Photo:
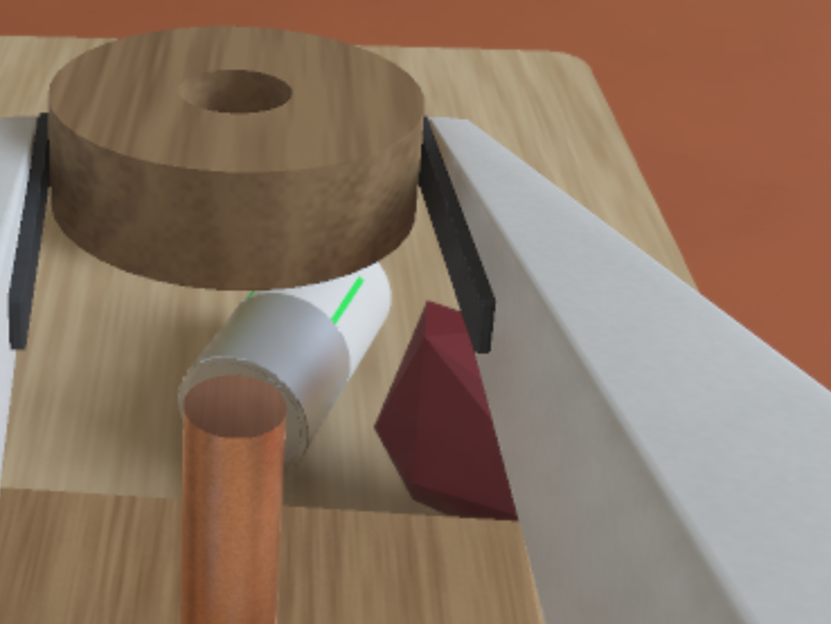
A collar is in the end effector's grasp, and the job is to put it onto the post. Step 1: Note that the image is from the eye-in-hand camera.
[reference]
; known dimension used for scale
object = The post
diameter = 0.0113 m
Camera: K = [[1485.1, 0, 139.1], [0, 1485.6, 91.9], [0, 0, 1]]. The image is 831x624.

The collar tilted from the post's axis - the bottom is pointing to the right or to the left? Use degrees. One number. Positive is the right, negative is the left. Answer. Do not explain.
0

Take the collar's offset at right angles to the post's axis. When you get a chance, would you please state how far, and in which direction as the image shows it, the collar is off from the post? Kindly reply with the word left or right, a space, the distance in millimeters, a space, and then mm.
left 0.9 mm

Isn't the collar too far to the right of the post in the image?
No

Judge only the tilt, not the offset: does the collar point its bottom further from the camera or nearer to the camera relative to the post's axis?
nearer

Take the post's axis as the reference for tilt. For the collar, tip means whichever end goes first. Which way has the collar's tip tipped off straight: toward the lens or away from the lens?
Toward the lens, by 2°.

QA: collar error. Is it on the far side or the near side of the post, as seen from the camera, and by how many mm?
Far side, 6.7 mm

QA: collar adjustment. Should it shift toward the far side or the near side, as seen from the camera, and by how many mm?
Near side, 6.7 mm

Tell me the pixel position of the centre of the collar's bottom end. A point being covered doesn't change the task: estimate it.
(232, 200)

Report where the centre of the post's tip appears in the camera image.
(234, 406)

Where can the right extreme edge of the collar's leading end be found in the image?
(414, 206)

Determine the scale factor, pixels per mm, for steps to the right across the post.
9.2

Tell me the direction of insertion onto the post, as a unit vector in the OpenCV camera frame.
[0.00, 0.91, 0.42]

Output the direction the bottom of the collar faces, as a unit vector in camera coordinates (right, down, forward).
[0.00, 0.92, 0.39]

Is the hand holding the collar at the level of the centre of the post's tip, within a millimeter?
no

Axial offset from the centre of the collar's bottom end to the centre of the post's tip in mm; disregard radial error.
21.8 mm

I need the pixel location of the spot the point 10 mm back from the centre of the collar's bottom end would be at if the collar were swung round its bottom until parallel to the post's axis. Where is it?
(234, 115)

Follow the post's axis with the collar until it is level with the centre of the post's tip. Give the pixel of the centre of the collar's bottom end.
(227, 369)

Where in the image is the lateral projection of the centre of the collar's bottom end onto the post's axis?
(240, 232)
